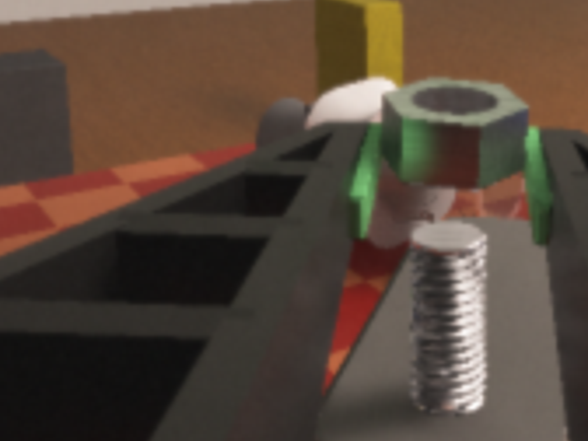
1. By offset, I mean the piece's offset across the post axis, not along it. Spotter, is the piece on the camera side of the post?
Yes
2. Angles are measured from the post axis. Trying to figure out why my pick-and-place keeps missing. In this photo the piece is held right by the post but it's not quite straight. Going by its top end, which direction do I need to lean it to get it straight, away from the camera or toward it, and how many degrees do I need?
Away from the camera, 4°
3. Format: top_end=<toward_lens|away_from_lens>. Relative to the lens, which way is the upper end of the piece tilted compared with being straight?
top_end=toward_lens
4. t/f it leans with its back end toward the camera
true
